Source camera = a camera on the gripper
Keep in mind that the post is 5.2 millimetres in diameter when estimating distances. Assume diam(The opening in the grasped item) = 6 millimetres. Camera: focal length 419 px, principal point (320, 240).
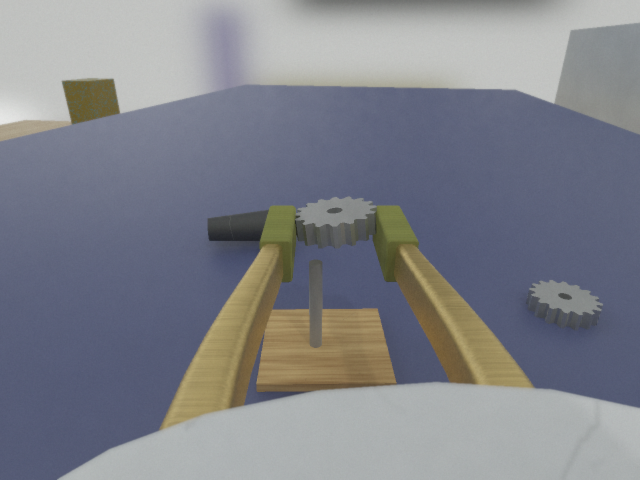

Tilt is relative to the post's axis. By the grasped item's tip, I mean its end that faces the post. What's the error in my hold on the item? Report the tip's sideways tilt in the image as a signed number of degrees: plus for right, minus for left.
7°
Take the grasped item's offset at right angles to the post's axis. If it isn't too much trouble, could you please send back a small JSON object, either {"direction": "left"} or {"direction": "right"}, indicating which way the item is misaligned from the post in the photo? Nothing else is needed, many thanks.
{"direction": "right"}
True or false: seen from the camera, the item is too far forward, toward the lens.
False
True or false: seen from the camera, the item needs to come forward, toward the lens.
True
